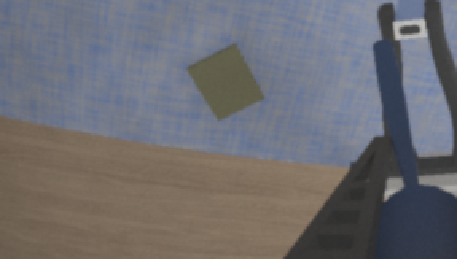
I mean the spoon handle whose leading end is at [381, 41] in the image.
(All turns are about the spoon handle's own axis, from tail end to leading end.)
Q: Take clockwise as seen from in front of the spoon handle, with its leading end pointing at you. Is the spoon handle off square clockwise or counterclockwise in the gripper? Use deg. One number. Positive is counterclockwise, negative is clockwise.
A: 0
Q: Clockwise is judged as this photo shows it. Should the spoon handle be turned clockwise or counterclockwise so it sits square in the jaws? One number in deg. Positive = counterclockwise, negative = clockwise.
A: 0
